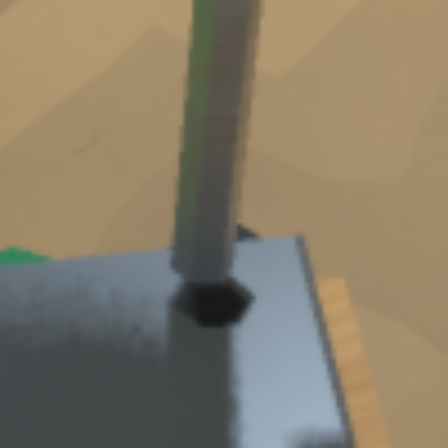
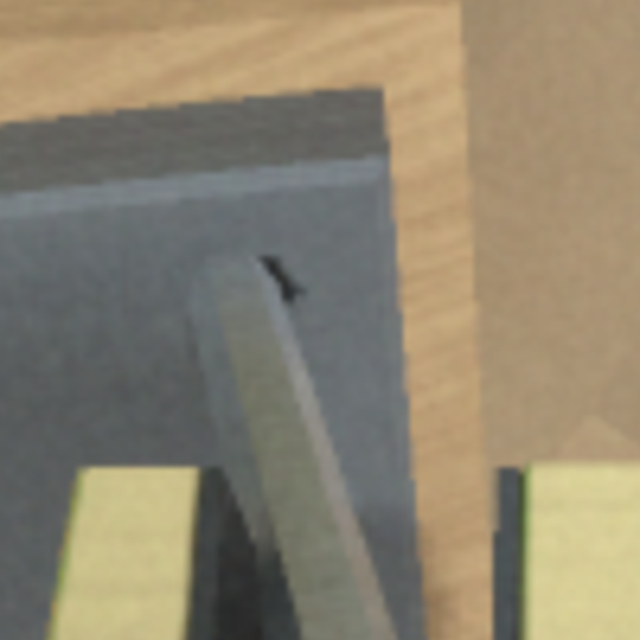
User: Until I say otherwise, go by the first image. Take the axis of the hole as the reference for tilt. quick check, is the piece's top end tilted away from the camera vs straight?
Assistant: yes
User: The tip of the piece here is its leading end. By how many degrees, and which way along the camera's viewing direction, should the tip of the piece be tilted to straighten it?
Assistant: 10° away from the camera
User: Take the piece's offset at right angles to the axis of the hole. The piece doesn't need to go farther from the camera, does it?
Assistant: No, it doesn't.
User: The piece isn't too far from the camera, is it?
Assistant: Yes, it is.
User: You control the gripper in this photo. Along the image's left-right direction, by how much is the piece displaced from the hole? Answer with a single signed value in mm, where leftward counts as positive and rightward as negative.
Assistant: +1.3 mm
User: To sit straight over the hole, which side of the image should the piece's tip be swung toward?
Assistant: Right
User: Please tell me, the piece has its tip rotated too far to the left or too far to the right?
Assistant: Too far to the left.
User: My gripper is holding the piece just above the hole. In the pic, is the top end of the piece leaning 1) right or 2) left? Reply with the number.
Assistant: 1
